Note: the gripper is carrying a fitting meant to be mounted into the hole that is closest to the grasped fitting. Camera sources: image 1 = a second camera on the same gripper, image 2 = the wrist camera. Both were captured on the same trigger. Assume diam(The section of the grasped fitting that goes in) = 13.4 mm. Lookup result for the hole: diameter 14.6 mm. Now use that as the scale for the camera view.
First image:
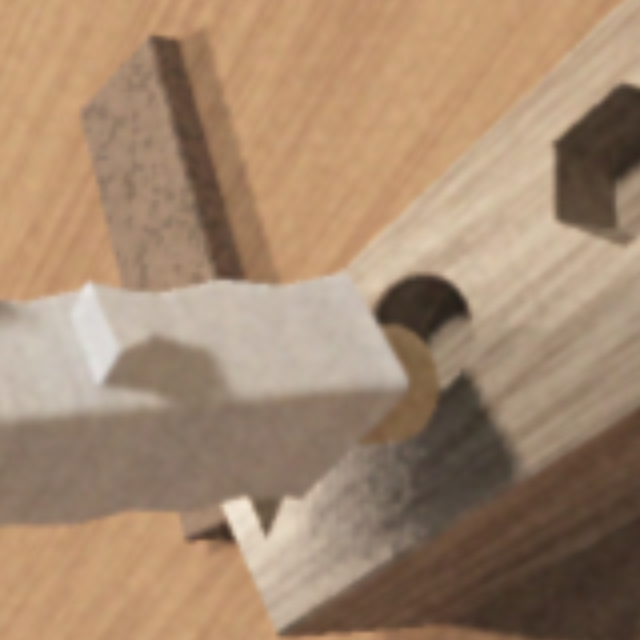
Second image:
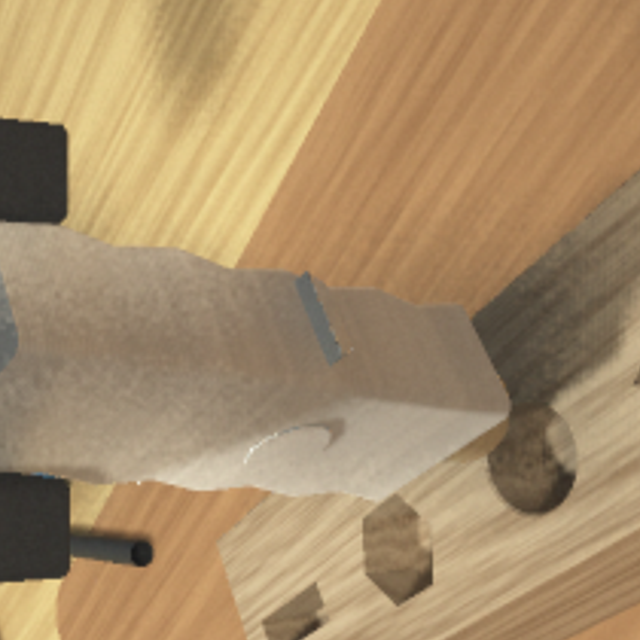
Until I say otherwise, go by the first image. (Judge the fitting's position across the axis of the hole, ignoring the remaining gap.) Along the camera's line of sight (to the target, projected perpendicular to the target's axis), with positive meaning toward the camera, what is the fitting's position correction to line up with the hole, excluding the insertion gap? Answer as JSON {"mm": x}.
{"mm": -4.0}
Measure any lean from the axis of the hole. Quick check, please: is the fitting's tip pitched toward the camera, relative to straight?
Yes
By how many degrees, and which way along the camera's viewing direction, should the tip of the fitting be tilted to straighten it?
7.8° away from the camera
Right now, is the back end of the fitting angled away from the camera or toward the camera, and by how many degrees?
Away from the camera, 7.8 degrees
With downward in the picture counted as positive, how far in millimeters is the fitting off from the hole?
+5.6 mm
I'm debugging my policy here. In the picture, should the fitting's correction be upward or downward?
Upward
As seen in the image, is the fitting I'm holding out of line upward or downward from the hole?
downward
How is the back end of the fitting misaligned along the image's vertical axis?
Tilted down
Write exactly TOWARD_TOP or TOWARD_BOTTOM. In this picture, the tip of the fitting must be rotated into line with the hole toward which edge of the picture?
TOWARD_BOTTOM
